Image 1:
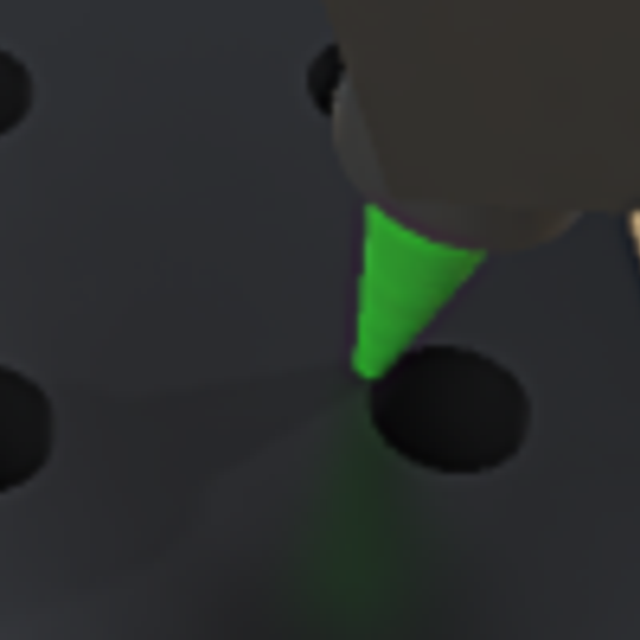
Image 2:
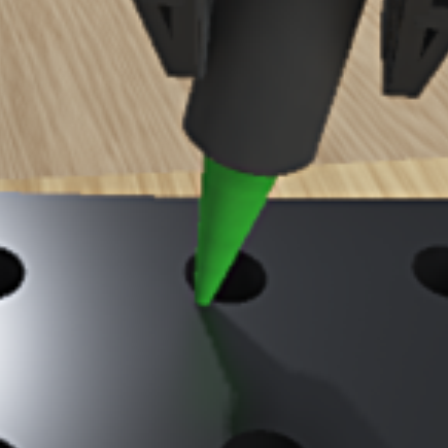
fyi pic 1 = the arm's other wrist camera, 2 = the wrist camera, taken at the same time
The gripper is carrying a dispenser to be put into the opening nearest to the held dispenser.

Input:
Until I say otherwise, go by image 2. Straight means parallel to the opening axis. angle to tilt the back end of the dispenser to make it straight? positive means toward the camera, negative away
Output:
+7°
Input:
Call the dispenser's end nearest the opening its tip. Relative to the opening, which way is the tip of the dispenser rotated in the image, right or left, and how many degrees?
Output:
Left, 6 degrees
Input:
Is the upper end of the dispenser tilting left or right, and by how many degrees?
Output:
Right, 6 degrees
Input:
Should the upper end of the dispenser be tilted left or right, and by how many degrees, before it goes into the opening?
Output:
Left, 6 degrees
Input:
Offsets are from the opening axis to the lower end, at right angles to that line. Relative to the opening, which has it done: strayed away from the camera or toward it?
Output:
toward
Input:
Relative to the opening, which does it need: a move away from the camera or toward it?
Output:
away
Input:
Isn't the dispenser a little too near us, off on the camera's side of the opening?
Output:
Yes
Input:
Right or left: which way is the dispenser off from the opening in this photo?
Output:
It's off to the left.
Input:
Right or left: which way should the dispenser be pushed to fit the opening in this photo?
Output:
It should be pushed to the right.
